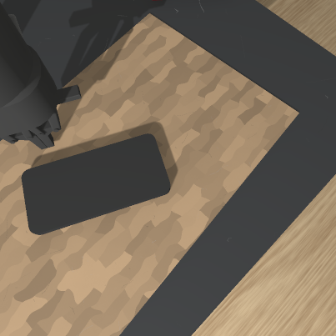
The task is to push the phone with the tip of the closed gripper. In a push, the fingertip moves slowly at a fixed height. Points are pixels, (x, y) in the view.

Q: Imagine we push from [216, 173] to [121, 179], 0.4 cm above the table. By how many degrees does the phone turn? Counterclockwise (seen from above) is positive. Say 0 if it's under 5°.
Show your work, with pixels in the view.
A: In the view, it goes mostly left.
The center of mass is at [96, 181].
The push's line passes through the center of mass.
Pushing left, through the center of mass, slides it with almost no turn.
Answer: 0
